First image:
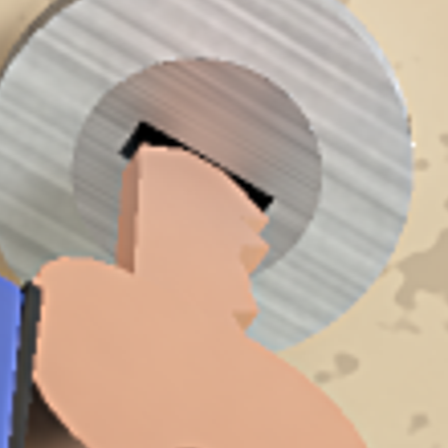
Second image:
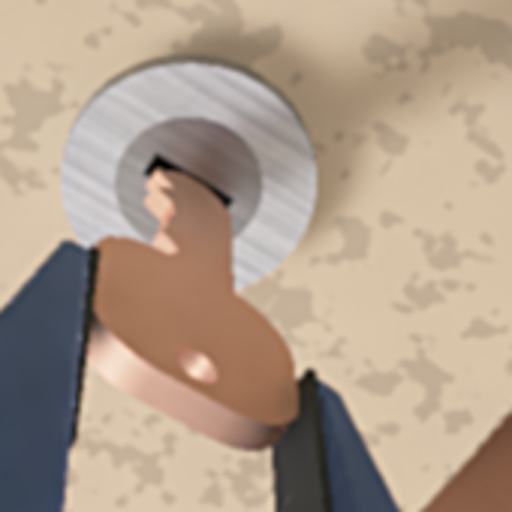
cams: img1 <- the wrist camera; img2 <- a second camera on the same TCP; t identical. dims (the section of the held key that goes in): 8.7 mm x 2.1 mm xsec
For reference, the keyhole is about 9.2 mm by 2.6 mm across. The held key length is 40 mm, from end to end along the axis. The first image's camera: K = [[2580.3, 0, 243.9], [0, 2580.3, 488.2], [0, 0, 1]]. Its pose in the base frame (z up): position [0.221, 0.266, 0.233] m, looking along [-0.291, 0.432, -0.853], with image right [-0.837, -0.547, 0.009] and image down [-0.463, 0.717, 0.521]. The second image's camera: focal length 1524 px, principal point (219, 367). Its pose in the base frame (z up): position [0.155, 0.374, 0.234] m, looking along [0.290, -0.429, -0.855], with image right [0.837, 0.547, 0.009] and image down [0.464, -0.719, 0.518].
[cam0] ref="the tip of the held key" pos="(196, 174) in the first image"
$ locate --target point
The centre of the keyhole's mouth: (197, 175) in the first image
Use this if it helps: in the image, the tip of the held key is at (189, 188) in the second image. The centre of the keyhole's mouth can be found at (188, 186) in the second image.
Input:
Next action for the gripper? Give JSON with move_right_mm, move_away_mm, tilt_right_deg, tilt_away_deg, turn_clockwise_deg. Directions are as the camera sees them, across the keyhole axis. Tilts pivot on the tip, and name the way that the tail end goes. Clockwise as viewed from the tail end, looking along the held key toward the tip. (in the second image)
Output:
{"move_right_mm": 0.0, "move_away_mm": -0.1, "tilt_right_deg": 0, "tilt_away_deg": 0, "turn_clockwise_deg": 0}
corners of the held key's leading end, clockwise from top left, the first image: (187, 150), (225, 172), (205, 199), (168, 177)
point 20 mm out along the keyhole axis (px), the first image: (194, 336)
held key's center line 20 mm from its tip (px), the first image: (194, 336)
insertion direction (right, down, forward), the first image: [-0.01, -0.52, 0.85]
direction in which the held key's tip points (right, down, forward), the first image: [-0.01, -0.52, 0.85]
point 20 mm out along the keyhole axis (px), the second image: (186, 280)
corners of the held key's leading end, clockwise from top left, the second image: (183, 173), (205, 186), (194, 202), (172, 189)
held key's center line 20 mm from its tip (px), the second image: (187, 282)
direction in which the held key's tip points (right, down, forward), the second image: [-0.01, -0.52, 0.86]
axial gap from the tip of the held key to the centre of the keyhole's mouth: 0 mm
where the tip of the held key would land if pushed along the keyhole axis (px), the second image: (189, 187)
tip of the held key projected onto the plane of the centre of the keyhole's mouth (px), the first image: (196, 173)
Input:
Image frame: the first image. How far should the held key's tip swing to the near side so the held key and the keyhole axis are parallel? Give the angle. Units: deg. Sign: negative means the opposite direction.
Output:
0
